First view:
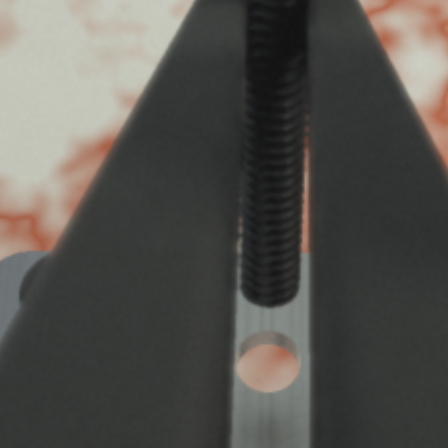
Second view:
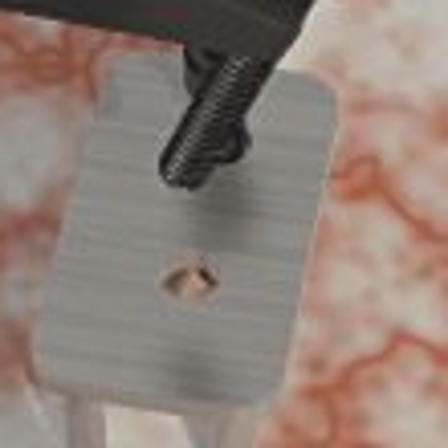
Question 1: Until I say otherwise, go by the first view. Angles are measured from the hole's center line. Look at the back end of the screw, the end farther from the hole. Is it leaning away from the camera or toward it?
Away
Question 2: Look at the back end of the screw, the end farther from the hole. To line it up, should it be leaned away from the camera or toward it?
Toward it
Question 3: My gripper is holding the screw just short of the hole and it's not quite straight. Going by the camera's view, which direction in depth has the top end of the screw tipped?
Away from the camera
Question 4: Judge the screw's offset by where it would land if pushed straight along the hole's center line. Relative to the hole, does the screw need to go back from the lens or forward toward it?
Back from the lens, 1 mm.
